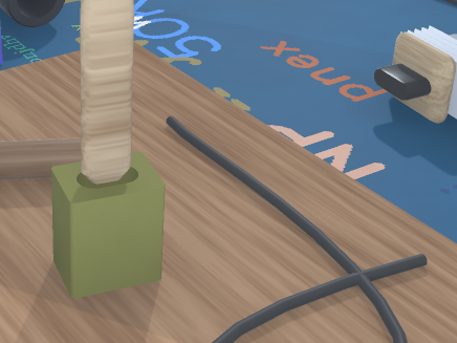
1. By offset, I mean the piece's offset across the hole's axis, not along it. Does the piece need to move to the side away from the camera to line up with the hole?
Yes
